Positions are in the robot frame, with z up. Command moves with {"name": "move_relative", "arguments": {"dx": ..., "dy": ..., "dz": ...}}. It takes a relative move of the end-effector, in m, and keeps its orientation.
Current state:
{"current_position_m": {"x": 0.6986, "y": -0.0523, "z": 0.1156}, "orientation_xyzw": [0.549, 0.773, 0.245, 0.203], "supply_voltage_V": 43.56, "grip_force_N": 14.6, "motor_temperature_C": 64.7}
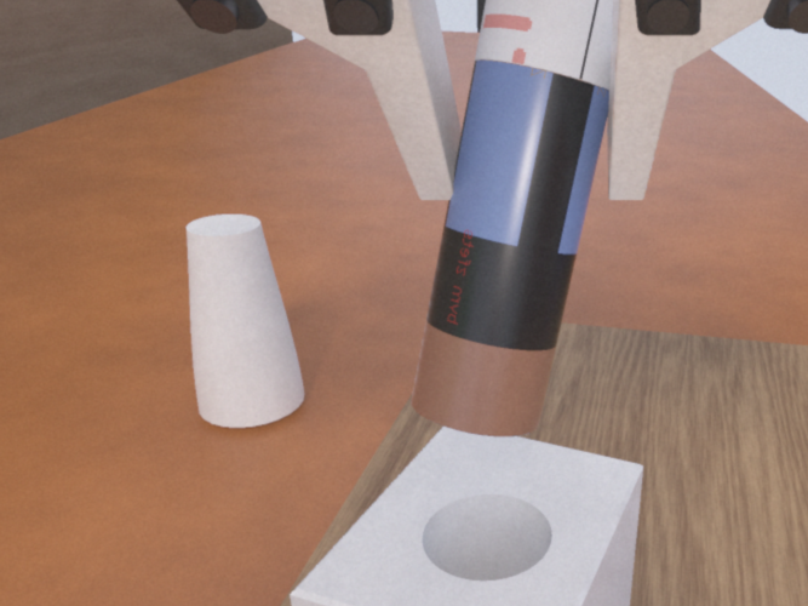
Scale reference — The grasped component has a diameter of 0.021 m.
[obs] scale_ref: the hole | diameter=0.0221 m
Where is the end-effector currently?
{"x": 0.6986, "y": -0.0523, "z": 0.1156}
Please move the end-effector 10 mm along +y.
{"name": "move_relative", "arguments": {"dx": 0.0000, "dy": 0.0100, "dz": 0.0000}}
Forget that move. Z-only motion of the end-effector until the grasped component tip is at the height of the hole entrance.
{"name": "move_relative", "arguments": {"dx": 0.0000, "dy": 0.0000, "dz": -0.0222}}
